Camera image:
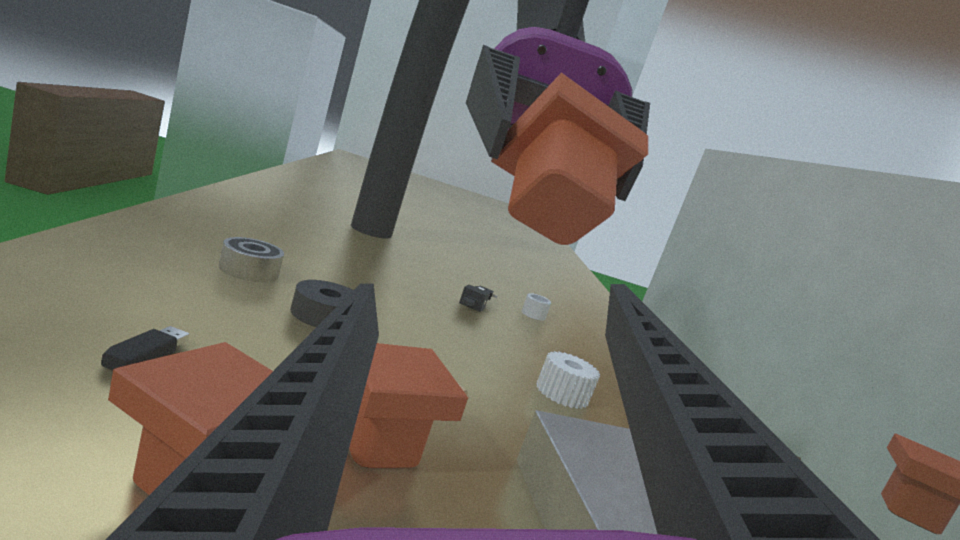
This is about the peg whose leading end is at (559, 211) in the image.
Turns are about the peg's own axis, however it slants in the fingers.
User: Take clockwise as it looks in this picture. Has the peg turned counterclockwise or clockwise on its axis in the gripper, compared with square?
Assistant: Clockwise
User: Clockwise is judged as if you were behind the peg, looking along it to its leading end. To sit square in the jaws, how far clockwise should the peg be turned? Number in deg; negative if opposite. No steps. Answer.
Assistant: 18
